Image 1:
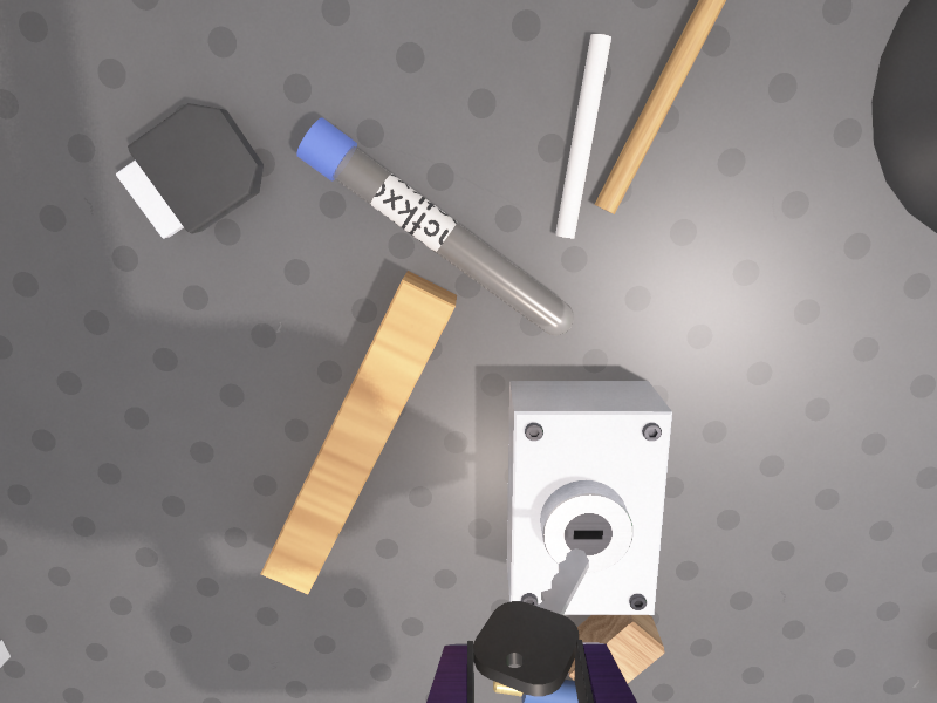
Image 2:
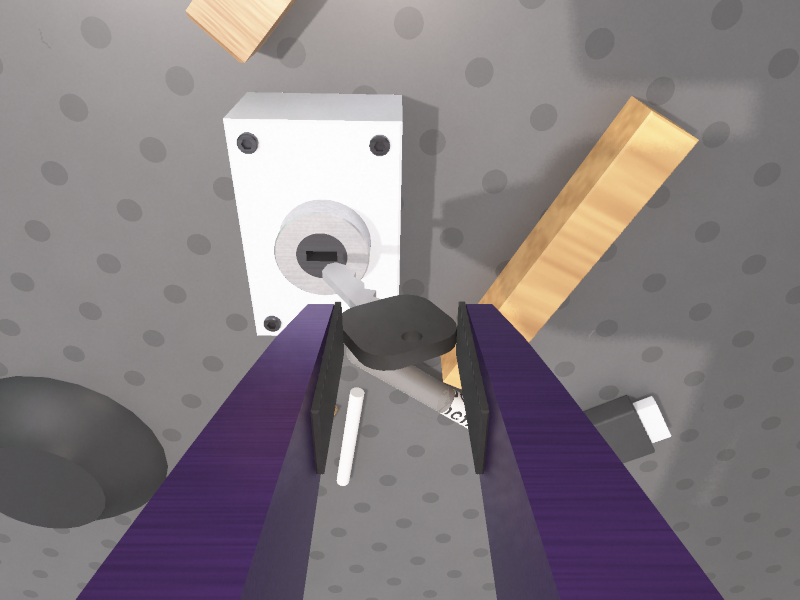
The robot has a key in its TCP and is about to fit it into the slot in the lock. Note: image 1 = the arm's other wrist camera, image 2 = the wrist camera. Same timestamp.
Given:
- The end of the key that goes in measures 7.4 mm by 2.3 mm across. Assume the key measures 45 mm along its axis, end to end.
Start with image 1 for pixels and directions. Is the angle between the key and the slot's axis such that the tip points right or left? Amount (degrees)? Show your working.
Tip at (579, 552)
30 mm back along its center line: (534, 631)
If it were straight, that would be at (600, 630)
The difference has a component of 63.9 px left
At about 4.43 px/mm, that's 63.9 / 4.43 = 14.4 mm
Its back end leans asin(14.4 / 30) = 29° that way, so its tip points right
Answer: right, 29 deg
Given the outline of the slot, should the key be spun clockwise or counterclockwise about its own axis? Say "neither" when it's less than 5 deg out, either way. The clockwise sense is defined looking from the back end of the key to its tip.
neither
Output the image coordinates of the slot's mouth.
(588, 534)
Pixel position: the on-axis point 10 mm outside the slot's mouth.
(594, 555)
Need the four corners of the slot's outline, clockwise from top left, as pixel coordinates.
(573, 529), (603, 529), (602, 539), (573, 539)
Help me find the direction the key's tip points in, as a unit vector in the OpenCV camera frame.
[0.48, -0.35, 0.81]
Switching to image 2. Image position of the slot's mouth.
(321, 256)
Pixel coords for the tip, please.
(332, 267)
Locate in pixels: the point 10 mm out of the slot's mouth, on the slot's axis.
(317, 276)
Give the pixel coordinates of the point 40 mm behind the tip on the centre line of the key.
(409, 341)
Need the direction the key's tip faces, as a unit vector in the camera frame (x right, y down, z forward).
[-0.47, -0.41, 0.78]
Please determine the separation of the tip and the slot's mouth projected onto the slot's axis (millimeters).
7.3 mm
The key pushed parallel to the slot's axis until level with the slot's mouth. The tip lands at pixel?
(334, 253)
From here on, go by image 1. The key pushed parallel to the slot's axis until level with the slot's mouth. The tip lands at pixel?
(575, 537)
